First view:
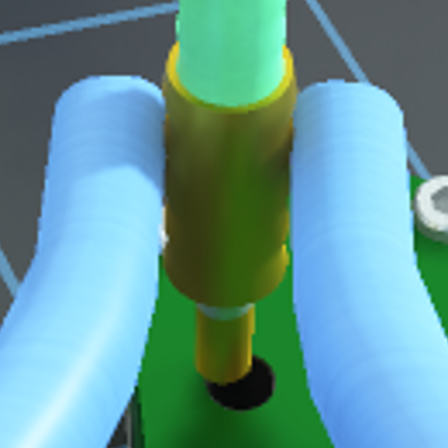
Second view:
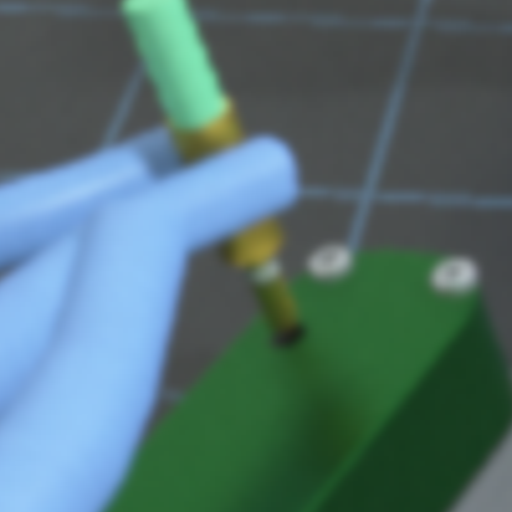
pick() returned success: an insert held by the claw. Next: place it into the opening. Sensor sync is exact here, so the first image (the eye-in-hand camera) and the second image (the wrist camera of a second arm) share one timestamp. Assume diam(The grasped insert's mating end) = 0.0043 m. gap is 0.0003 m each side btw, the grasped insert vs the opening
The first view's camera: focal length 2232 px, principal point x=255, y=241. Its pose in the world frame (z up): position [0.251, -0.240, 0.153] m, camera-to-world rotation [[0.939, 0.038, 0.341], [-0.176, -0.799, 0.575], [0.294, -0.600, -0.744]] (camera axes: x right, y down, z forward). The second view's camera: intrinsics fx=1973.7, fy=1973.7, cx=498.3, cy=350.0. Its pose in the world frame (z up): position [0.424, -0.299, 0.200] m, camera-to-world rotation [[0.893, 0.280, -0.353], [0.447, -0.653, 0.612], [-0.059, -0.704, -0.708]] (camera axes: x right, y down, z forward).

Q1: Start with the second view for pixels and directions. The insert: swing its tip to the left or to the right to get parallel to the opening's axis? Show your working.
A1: Tip at x=283, y=322
30 mm back along its center line: x=203, y=127
If it were straight, that would be at x=195, y=132
The difference has a component of 9.4 px to the right
At about 8.23 px/mm, that's 9.4 / 8.23 = 1.1 mm
Its back end leans asin(1.1 / 30) = 2° that way, so its tip points to the left
Answer: right

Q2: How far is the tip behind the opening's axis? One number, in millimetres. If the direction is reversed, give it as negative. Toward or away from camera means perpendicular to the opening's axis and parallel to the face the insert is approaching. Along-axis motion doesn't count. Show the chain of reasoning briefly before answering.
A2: The second view: tip at x=283, y=322, opening at x=288, y=336
The first view: tip at x=222, y=361, opening at x=240, y=381
Let g be the gap along the axis, d the offset away from the second view's camera, and s the offset to the right in the second view
s ≈ 0.1 mm
In the second view it looks 1.9 mm out along the axis: 0.84 g + 0.54 d = 1.9
In the first view it looks -1.4 mm across the axis (right is positive): -0.86 d + 0.52 s = -1.4
Solving: g = 1.2 mm, d = 1.7 mm
Answer: 1.7

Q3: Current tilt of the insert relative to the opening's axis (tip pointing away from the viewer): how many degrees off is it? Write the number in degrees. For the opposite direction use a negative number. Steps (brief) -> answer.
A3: If it were straight, the insert would be seen about 58° from end-on
It's seen about 59° from end-on
Its back end leans 59 - 58 = 1° away from the viewer, so its tip points toward the viewer
Answer: -1

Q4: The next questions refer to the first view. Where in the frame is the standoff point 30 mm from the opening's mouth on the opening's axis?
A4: x=249, y=125

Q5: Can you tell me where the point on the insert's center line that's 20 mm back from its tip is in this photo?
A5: x=227, y=187

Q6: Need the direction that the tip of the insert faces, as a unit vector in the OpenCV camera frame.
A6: [-0.03, 0.63, 0.77]

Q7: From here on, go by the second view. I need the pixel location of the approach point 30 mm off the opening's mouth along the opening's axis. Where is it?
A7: x=200, y=146

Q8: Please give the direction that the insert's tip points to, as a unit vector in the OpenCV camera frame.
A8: [0.27, 0.79, 0.55]

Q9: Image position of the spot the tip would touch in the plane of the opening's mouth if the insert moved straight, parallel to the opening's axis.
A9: x=286, y=329

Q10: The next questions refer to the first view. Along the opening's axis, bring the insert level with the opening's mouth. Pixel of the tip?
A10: x=222, y=370

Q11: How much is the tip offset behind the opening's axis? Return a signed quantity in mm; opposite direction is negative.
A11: 1.0

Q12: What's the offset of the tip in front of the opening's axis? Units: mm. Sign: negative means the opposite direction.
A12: -1.0

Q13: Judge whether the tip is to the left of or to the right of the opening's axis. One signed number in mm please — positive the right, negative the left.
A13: -1.4

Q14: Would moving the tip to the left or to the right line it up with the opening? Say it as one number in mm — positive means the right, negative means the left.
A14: 1.4
